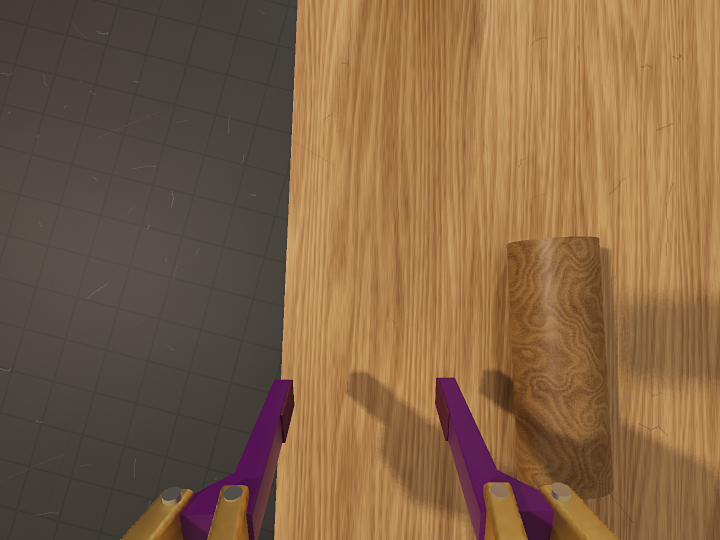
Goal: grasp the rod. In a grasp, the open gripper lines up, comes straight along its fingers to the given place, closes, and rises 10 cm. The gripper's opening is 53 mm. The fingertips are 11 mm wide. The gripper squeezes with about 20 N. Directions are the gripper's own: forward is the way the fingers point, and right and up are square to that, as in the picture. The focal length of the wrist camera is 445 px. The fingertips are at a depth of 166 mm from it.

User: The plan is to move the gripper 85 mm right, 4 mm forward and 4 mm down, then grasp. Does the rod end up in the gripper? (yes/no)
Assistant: no

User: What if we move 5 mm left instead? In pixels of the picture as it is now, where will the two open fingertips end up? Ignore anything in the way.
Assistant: (279, 392) and (421, 390)

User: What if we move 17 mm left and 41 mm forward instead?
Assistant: (270, 342) and (384, 341)

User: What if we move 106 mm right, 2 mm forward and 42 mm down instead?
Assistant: (561, 478) and (693, 476)

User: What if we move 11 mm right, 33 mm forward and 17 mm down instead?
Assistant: (330, 385) and (446, 383)

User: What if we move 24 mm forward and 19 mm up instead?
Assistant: (299, 320) and (427, 319)
